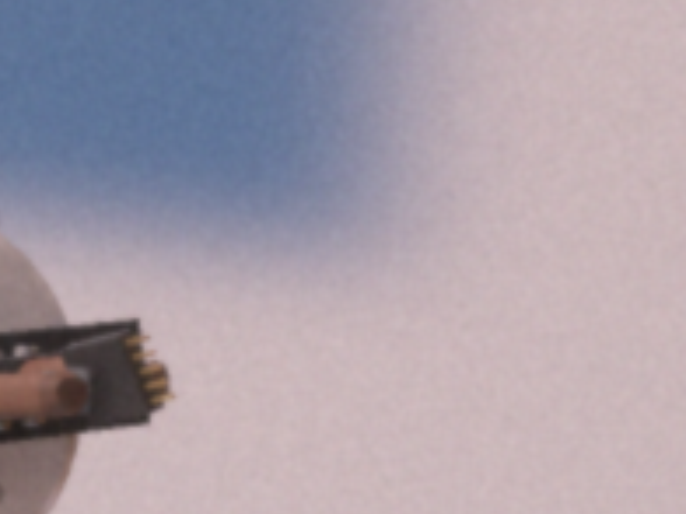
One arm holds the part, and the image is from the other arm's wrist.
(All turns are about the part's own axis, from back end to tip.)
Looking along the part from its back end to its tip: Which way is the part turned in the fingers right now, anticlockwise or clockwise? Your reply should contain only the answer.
clockwise
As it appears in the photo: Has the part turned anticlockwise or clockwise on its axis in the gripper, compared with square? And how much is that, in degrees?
anticlockwise, 18.3°
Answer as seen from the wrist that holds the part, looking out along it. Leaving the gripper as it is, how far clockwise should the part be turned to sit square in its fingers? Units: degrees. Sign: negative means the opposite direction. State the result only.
-18.3
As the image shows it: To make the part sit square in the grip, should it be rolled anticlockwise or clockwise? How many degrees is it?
clockwise, 18.3°
